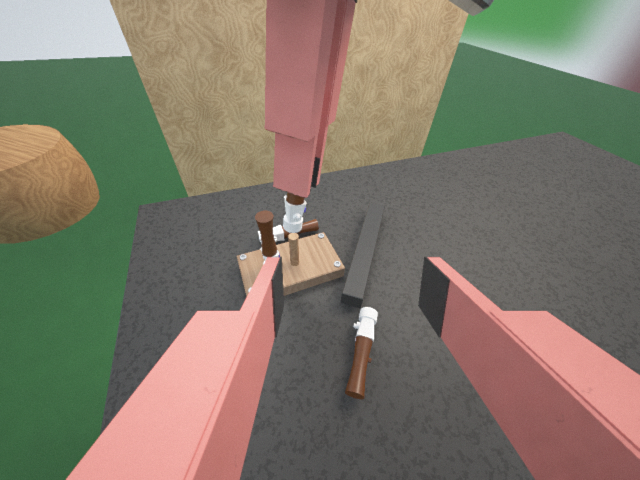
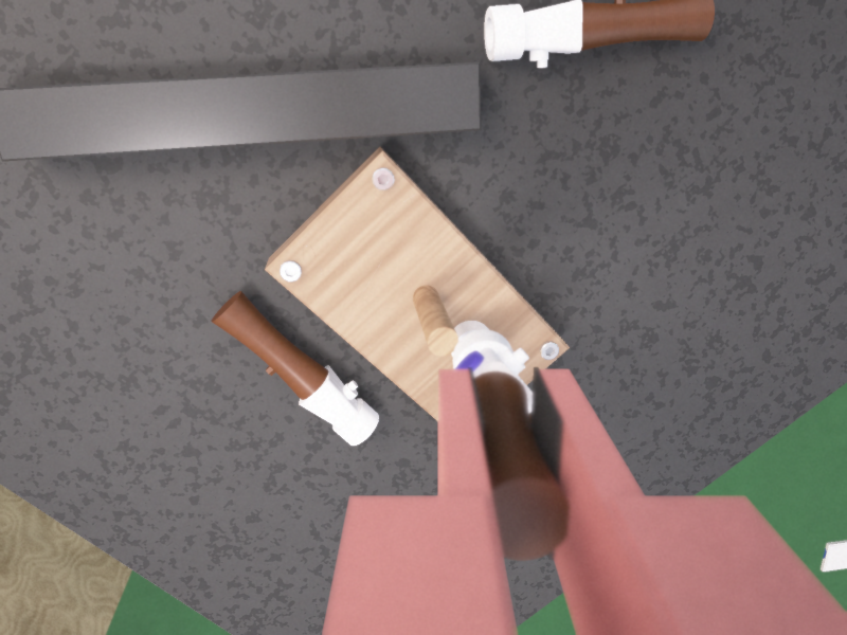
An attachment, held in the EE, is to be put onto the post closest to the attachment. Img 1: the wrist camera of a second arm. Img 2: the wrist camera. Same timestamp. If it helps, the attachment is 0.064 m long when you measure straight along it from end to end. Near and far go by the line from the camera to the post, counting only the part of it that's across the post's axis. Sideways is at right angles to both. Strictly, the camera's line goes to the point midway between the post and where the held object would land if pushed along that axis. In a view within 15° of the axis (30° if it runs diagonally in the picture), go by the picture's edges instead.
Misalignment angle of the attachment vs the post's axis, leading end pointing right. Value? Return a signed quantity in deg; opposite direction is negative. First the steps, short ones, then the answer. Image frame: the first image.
Leading end at x=292, y=227
20 mm back along its center line: x=294, y=205
If it were straight, that would be at x=291, y=206
The difference has a component of 3.5 px right
At about 1.41 px/mm, that's 3.5 / 1.41 = 2.5 mm
Its tail end leans asin(2.5 / 20) = 7° that way, so its leading end points left
Final answer: -7

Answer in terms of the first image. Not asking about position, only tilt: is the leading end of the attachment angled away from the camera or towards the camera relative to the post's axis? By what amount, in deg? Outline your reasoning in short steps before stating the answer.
Leading end at x=292, y=227
20 mm back along its center line: x=294, y=205
If it were straight, that would be at x=291, y=206
The difference has a component of 1.4 px away from the camera
At about 0.89 px/mm, that's 1.4 / 0.89 = 1.6 mm
Its tail end leans asin(1.6 / 20) = 5° that way, so its leading end points towards the camera
Final answer: 5 degrees towards

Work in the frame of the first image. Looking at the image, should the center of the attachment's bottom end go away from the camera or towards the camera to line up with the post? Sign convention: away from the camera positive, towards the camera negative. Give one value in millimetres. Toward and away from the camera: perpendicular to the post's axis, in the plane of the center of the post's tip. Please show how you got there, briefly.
The first image: leading end at x=292, y=227, post at x=293, y=236
The second image: leading end at x=482, y=357, post at x=443, y=342
Let g be the gap along the axis, d the offset away from the first image's camera, and s the offset to the right in the first image
s ≈ -0.3 mm
In the first image it looks 7.0 mm out along the axis: 0.7 g + 0.72 d = 7.0
In the second image it looks 7.3 mm across the axis (right is positive): -0.99 d - 0.12 s = 7.3
Solving: g = 17.5 mm, d = -7.3 mm
Final answer: 7.3
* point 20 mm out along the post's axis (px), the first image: x=292, y=218
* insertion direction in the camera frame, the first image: [-0.03, 0.70, 0.71]
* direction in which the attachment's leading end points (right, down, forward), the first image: [-0.15, 0.76, 0.64]
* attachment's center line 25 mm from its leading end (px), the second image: x=494, y=402
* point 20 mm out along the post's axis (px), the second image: x=456, y=376
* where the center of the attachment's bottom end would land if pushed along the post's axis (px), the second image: x=468, y=329
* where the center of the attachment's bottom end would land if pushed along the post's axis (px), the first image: x=293, y=242

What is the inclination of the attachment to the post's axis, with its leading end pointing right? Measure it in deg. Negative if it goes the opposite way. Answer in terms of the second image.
5

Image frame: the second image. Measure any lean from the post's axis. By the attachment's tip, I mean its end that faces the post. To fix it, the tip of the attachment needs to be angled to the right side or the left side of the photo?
It needs to be angled to the left side.
